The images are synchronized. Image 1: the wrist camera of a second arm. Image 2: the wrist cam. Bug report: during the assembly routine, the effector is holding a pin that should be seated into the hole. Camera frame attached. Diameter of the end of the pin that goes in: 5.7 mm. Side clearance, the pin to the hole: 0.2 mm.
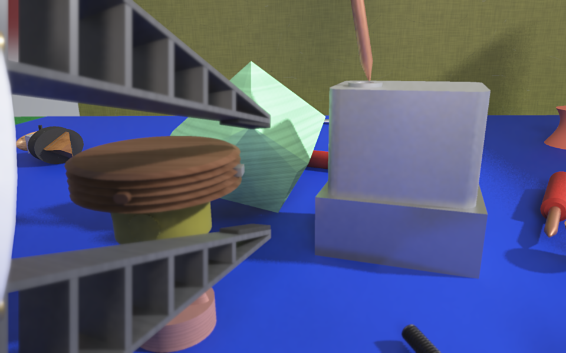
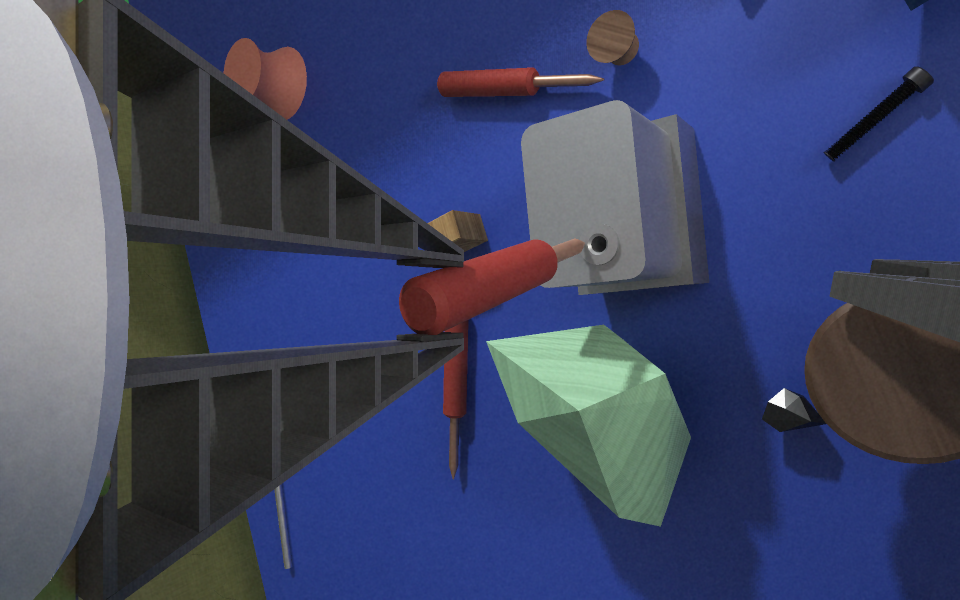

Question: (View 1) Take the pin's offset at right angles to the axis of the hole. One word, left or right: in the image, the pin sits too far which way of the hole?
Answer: right

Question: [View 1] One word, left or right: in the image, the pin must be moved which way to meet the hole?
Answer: left

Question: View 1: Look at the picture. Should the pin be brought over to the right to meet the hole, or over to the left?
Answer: left

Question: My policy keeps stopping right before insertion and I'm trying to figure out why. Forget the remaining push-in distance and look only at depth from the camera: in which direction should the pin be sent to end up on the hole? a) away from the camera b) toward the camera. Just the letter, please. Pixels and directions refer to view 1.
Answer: b

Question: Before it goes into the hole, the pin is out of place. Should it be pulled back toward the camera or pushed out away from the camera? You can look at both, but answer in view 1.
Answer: Pulled back

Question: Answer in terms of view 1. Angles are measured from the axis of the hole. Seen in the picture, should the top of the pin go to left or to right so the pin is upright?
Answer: right

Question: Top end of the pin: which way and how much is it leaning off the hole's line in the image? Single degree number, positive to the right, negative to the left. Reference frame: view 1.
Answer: -11°

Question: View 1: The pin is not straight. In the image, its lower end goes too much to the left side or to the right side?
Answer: right
